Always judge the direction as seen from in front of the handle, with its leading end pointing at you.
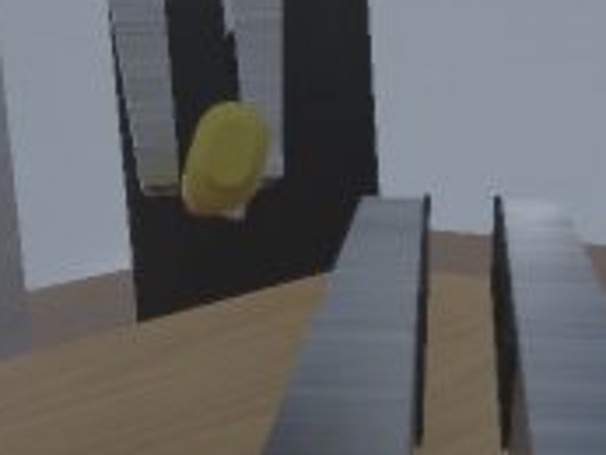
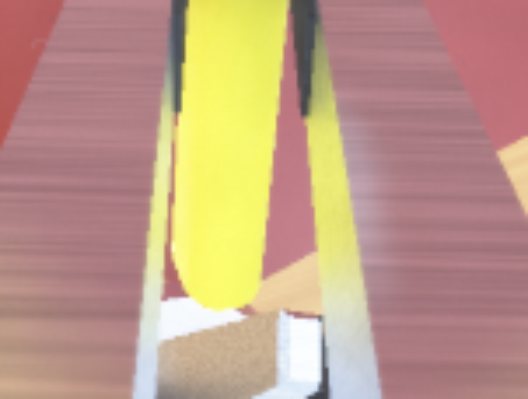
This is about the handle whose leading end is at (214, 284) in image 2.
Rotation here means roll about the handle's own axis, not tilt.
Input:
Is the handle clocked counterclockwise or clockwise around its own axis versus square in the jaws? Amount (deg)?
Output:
19.2 degrees clockwise

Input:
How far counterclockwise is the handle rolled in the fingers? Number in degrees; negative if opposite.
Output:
-19.2
